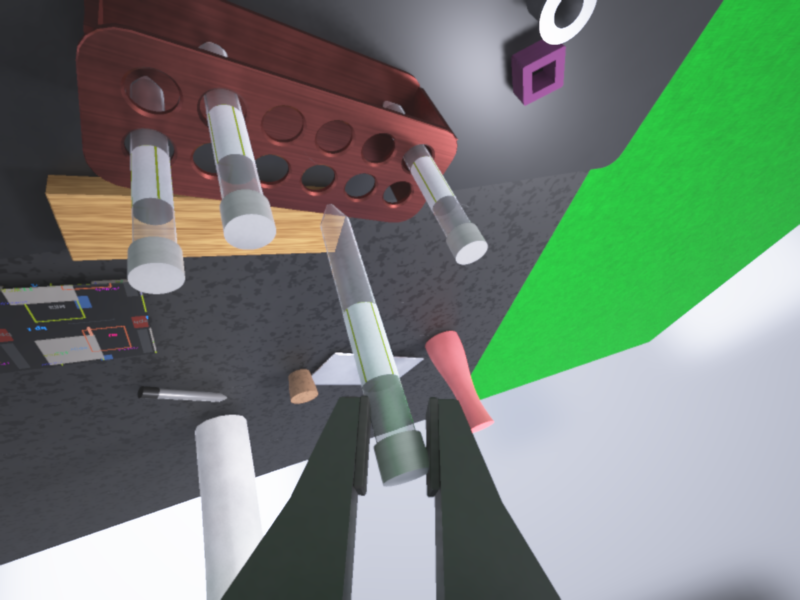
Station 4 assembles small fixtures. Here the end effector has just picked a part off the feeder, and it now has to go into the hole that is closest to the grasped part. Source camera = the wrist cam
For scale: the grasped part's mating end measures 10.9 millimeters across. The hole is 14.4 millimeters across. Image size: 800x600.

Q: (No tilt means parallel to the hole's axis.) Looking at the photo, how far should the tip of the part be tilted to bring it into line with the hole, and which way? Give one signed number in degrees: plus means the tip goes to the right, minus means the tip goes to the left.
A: -3°
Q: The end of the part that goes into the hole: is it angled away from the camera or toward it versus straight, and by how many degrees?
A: Away from the camera, 2°
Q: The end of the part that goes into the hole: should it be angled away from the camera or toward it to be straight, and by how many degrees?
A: Toward the camera, 2°
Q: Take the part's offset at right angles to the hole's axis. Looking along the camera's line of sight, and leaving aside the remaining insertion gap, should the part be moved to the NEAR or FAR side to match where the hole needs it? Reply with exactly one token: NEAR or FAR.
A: FAR
